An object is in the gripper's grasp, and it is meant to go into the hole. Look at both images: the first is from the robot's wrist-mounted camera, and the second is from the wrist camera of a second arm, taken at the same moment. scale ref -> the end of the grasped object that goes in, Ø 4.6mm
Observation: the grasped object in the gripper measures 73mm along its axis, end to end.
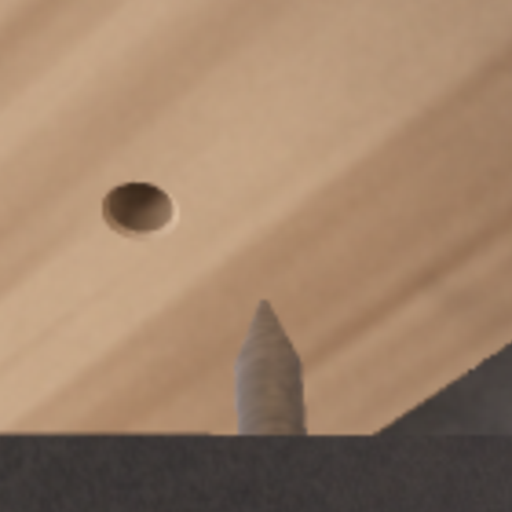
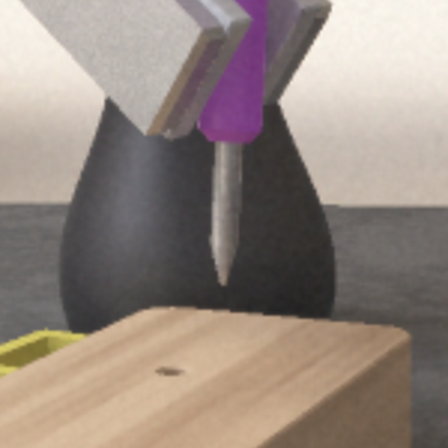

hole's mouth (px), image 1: (140, 211)
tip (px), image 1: (264, 303)
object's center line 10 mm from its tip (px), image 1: (270, 397)
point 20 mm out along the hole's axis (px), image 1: (112, 399)
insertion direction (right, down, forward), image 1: [0.00, -0.71, 0.70]
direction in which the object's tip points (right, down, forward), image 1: [-0.10, -0.67, 0.73]
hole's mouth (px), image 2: (173, 370)
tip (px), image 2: (222, 285)
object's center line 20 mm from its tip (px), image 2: (228, 165)
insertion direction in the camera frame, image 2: [0.00, 0.94, 0.33]
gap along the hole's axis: 13 mm
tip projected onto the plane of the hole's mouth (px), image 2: (225, 359)
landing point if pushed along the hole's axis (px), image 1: (274, 185)
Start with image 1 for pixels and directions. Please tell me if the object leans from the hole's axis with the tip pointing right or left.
left
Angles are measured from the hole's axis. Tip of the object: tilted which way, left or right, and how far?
5° to the left
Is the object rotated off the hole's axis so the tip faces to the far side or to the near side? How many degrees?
4° to the far side
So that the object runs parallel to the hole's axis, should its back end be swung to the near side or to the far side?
far side
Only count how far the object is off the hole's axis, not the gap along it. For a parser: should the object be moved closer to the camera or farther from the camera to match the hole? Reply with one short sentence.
It should be moved farther from the camera.
